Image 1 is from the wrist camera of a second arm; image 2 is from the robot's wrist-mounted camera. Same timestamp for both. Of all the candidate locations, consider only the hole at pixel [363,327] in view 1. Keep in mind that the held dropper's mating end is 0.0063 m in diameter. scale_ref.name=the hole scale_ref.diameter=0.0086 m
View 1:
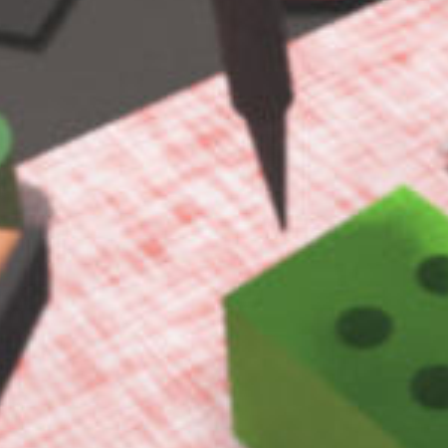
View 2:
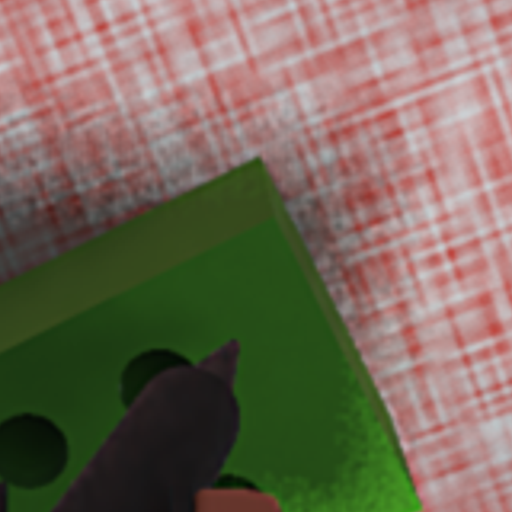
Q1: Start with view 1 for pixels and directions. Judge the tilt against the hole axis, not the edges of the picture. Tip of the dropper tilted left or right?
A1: Right

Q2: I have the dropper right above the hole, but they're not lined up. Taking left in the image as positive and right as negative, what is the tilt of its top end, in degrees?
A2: 3°

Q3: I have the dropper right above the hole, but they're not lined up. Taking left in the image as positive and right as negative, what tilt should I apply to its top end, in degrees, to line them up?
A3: -3°

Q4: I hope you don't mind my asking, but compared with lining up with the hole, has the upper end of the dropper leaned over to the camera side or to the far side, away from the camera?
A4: Camera side

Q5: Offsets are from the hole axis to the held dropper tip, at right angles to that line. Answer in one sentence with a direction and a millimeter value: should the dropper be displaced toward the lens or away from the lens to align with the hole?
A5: It should be displaced 5 mm toward the lens.

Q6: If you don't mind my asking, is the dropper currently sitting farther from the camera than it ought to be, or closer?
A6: farther

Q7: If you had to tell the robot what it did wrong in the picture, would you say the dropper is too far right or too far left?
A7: I'd say it's too far left.
